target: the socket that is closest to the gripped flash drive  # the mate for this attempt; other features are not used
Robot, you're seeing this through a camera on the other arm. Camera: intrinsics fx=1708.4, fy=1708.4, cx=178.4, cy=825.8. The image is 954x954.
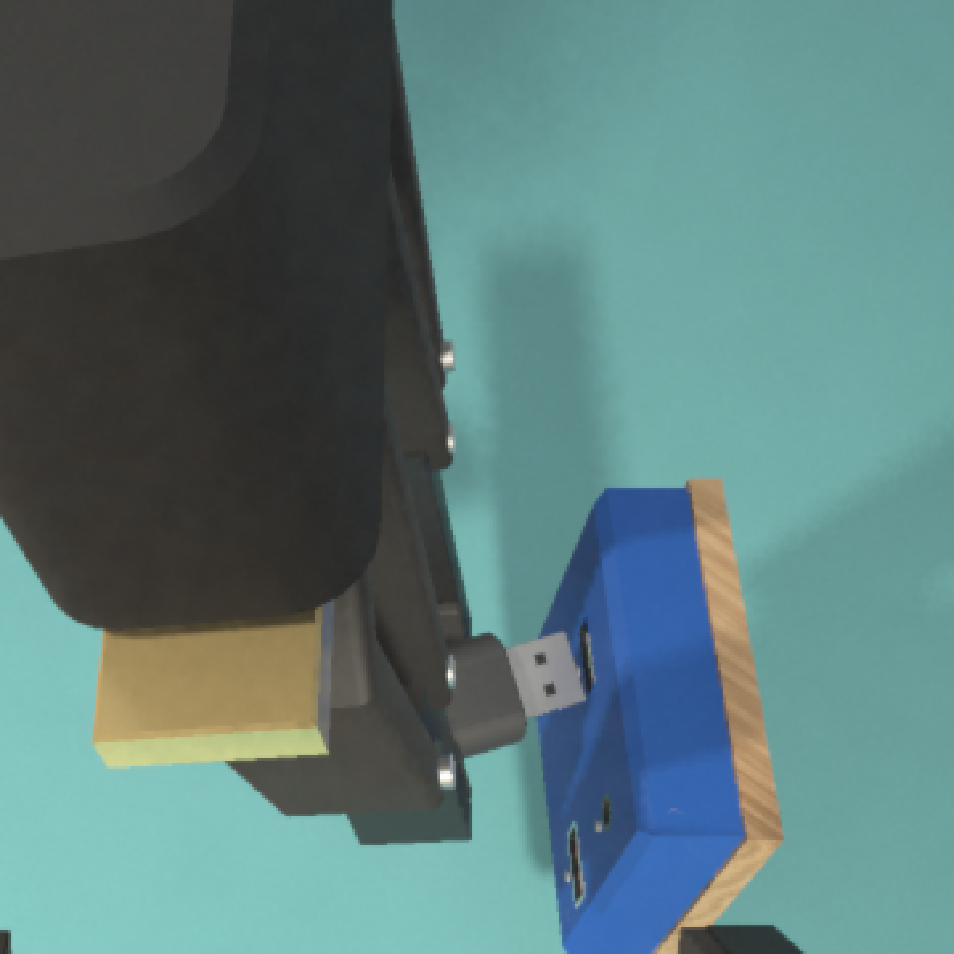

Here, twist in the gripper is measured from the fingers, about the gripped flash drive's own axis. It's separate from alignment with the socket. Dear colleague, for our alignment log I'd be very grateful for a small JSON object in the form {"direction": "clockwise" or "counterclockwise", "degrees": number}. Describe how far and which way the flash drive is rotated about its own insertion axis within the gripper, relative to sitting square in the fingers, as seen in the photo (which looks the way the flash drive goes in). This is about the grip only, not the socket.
{"direction": "clockwise", "degrees": 20.9}
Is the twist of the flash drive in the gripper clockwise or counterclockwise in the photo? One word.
clockwise
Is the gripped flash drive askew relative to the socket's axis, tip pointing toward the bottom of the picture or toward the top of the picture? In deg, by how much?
Up, 15.3 degrees
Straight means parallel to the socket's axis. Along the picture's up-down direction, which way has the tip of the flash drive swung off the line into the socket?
Upward
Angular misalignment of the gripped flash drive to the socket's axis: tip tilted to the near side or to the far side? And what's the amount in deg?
Far side, 10.6 degrees
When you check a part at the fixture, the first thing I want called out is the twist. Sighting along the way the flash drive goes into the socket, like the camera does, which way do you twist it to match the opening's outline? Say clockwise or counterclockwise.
counterclockwise
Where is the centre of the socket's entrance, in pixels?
(586, 655)
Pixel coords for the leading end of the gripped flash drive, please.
(571, 667)
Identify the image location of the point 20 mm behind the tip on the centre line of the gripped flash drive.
(461, 699)
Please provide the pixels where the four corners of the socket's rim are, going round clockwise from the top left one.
(586, 614), (594, 681), (587, 696), (579, 631)
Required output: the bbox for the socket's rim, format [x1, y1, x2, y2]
[579, 614, 594, 696]
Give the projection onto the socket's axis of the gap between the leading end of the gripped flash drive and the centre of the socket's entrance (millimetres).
3 mm
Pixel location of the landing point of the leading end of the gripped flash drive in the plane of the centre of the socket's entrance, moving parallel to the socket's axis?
(589, 667)
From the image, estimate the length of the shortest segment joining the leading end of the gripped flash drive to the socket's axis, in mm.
3 mm
